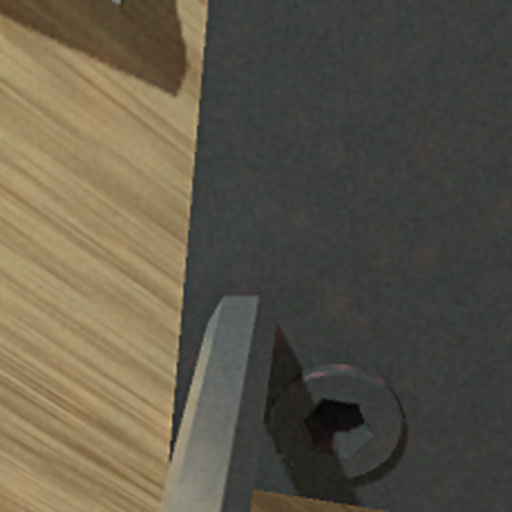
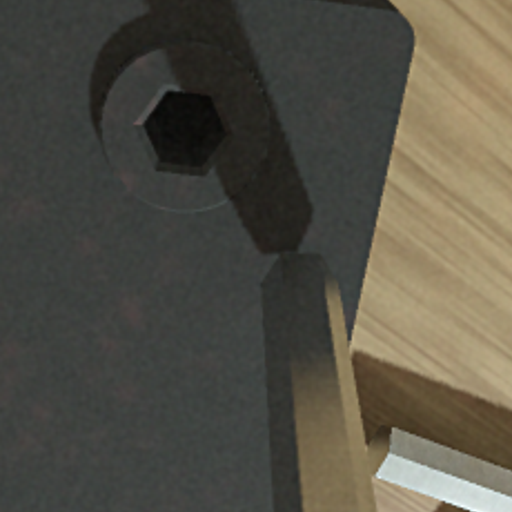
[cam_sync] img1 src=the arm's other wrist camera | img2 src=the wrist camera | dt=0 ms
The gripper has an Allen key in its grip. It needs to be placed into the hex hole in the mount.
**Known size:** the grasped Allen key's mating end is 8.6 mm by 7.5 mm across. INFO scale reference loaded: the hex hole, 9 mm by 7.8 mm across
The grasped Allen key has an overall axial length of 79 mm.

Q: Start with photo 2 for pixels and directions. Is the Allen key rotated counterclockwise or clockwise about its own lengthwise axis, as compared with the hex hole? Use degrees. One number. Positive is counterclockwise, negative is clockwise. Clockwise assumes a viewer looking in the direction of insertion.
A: 8
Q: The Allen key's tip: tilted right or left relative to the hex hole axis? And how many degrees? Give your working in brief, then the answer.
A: Tip at (298, 280)
30 mm back along its center line: (318, 454)
If it were straight, that would be at (329, 422)
The difference has a component of 13.1 px left
At about 11.38 px/mm, that's 13.1 / 11.38 = 1.2 mm
Its tail end leans asin(1.2 / 30) = 2° that way, so its tip points right
Answer: 2° right
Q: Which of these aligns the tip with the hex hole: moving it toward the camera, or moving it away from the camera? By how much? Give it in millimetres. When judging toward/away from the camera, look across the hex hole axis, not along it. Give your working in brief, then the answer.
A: Photo 2: tip at (298, 280), hex hole at (184, 131)
Photo 1: tip at (242, 323), hex hole at (335, 428)
Let g be the gap along the axis, d the offset away from photo 2's camera, and s the offset to the right in photo 2
s ≈ 10.4 mm
In photo 2 it looks 15.5 mm out along the axis: 0.28 g + 0.95 d - 0.17 s = 15.5
In photo 1 it looks -12.3 mm out along the axis: 0.59 g - 0.8 d + 0.1 s = -12.3
Solving: g = 1.5 mm, d = 17.7 mm
Answer: 17.7 mm toward
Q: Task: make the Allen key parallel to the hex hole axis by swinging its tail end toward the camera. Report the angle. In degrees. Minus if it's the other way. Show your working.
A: If it were straight, the Allen key would be seen about 25° from end-on
It's seen about 31° from end-on
Its tail end leans 31 - 25 = 6° away from the camera, so its tip points toward the camera
Answer: 6
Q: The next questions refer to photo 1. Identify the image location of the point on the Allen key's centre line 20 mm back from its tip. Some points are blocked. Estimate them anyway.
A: (226, 399)
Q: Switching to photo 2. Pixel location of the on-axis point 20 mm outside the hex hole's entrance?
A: (182, 196)
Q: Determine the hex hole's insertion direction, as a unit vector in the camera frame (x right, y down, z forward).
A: [-0.04, -0.51, 0.86]
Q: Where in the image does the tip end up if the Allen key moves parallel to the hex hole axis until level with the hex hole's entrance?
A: (297, 274)
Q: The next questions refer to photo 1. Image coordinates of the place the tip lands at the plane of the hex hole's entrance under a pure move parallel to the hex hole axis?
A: (243, 316)
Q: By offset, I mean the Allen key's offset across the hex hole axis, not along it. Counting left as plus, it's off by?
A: 13.9 mm
